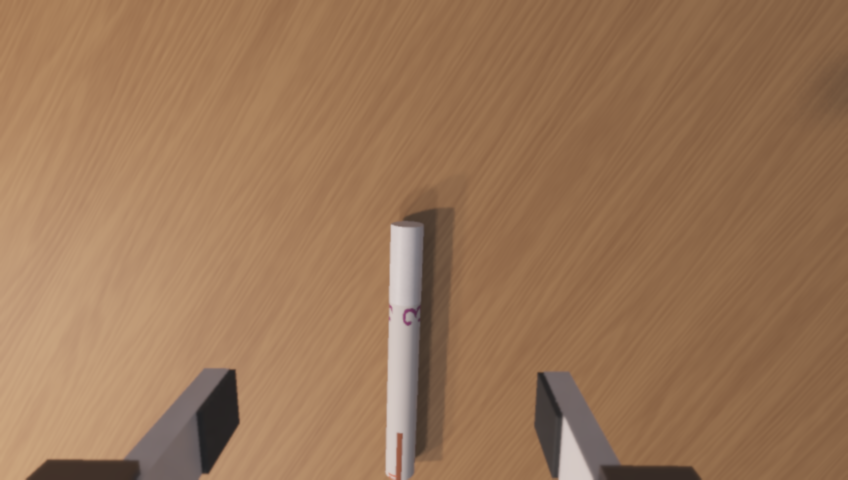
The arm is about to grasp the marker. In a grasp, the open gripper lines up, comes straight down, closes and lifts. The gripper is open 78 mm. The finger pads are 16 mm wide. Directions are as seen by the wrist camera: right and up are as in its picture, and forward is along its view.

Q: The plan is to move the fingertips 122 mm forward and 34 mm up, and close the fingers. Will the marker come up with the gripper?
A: No.
